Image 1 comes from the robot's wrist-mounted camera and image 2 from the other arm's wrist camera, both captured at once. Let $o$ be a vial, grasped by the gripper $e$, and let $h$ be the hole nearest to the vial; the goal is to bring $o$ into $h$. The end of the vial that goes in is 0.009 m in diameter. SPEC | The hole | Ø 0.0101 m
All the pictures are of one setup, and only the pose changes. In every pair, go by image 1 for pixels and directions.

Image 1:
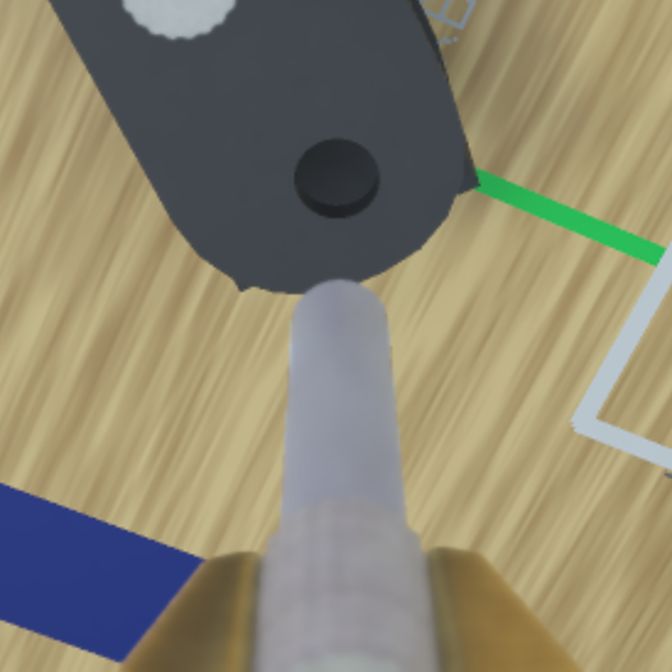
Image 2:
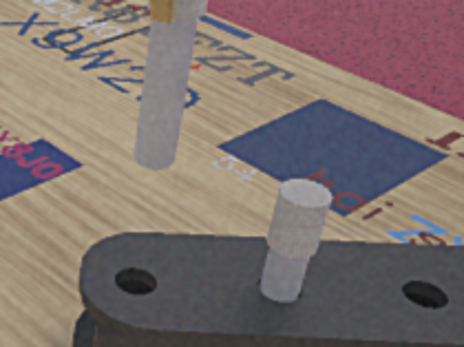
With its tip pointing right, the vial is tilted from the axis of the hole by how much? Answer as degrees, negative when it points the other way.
0.0

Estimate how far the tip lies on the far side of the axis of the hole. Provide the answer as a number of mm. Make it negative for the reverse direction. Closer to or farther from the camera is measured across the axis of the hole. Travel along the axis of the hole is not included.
0.0

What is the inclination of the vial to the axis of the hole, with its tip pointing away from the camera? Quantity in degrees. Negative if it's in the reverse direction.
0.0
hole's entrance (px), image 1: x=337, y=179
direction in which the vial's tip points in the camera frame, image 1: [-0.01, -0.27, 0.96]
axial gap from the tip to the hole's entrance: 34.3 mm

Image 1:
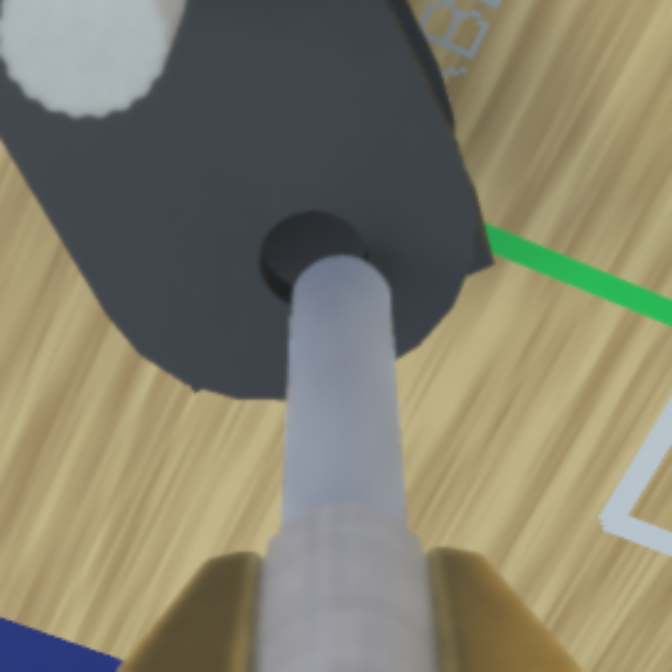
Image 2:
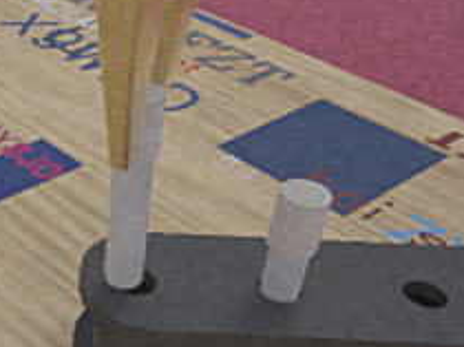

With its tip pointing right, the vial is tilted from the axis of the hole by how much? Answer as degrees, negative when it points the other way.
0.1

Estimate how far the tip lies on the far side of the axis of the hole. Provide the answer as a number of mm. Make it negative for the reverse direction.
2.4

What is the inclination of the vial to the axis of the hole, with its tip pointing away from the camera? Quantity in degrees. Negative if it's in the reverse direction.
-2.5
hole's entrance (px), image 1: x=313, y=260
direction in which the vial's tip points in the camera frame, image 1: [-0.01, -0.34, 0.94]
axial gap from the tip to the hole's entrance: 1.9 mm

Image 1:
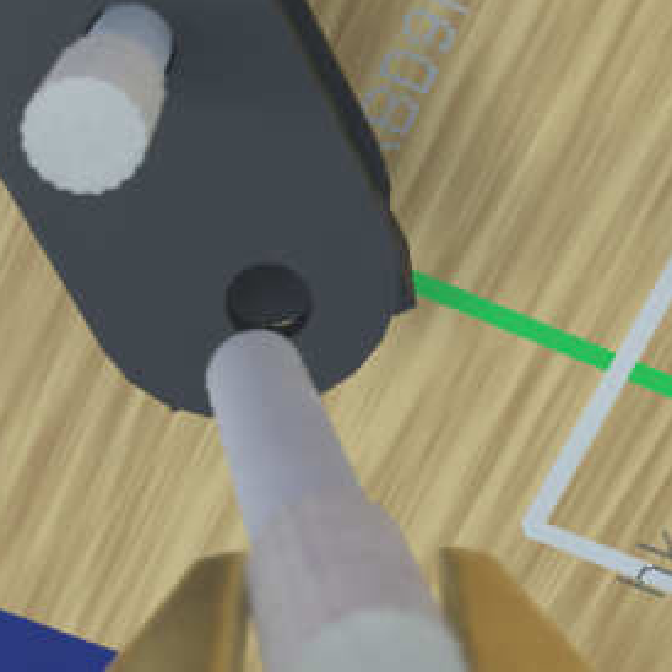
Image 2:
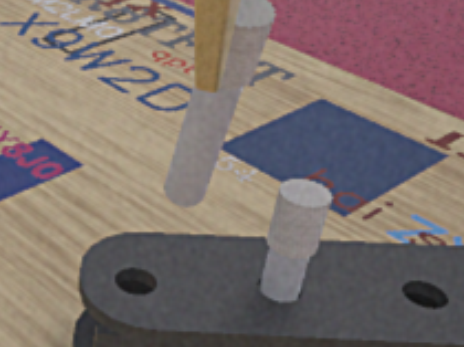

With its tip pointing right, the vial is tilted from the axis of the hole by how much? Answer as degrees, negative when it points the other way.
-10.3

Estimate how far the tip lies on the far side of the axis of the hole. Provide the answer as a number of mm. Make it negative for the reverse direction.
-7.5

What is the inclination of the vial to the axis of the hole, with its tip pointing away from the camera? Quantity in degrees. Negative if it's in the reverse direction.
9.4
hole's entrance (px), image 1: x=268, y=303
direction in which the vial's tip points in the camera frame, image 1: [-0.21, -0.12, 0.97]
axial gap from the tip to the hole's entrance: 28.1 mm

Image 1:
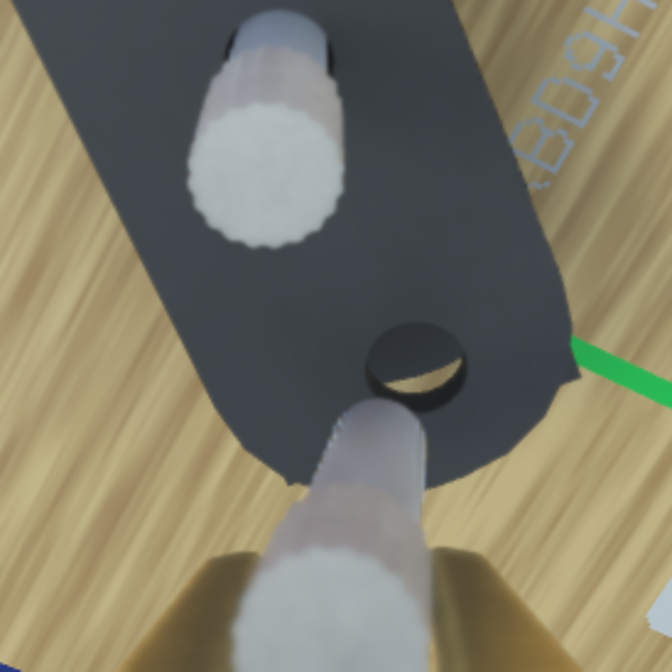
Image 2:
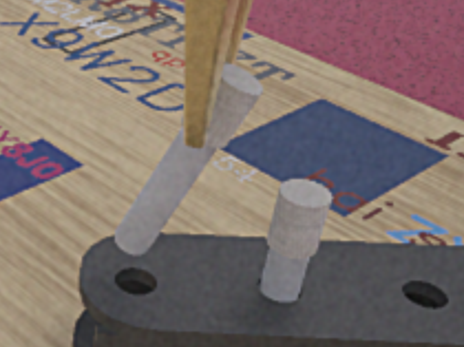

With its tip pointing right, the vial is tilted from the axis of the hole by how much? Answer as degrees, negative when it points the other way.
3.6

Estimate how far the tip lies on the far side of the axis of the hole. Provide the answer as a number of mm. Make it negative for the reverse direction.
3.3

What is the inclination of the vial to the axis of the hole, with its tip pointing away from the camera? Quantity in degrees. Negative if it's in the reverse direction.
20.8
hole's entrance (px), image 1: x=416, y=368
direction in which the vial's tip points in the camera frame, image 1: [0.08, 0.08, 0.99]
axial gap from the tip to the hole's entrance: 7.5 mm

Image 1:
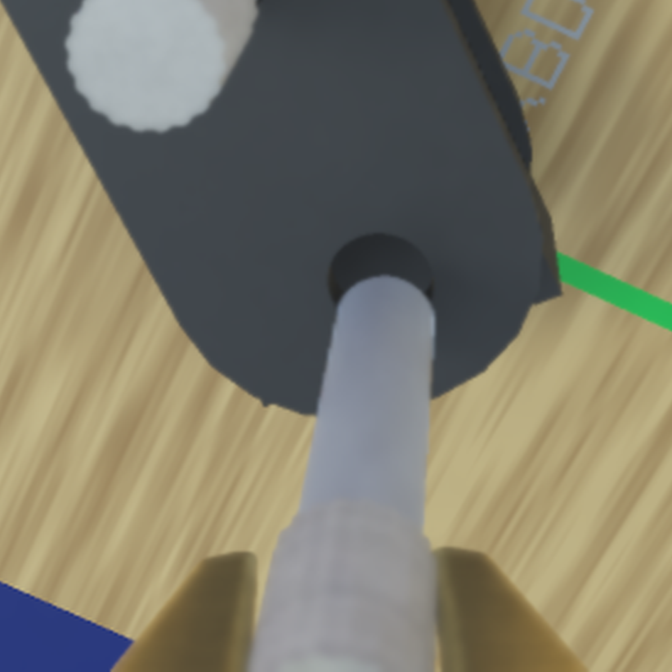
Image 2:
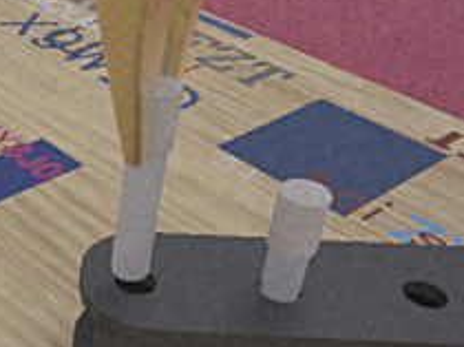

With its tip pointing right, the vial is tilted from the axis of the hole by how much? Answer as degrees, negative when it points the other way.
0.0

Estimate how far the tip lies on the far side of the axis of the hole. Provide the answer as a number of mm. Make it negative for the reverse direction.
1.6

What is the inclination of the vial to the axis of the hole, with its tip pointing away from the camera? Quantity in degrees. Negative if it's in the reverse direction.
0.0
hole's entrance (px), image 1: x=380, y=282
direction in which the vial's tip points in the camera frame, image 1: [0.09, -0.28, 0.96]
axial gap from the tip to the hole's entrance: 3.3 mm

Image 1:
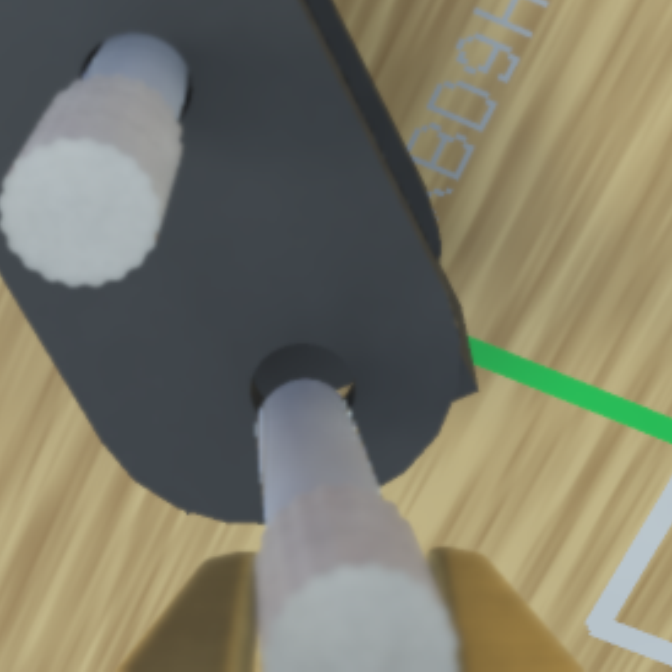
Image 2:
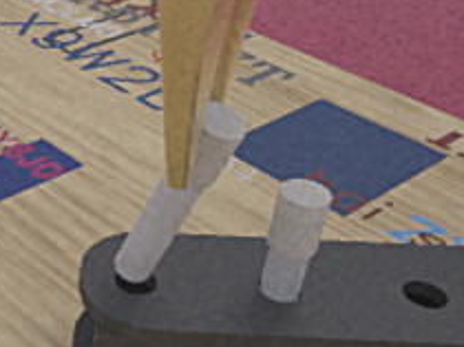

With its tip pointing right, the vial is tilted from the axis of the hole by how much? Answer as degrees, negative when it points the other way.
-4.2

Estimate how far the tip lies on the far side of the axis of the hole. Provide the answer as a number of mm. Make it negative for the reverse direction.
1.4

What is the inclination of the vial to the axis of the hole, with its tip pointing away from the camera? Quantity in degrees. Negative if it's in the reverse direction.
17.6
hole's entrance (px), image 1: x=302, y=390
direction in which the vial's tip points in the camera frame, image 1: [-0.10, 0.03, 1.00]
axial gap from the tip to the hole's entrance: 3.5 mm
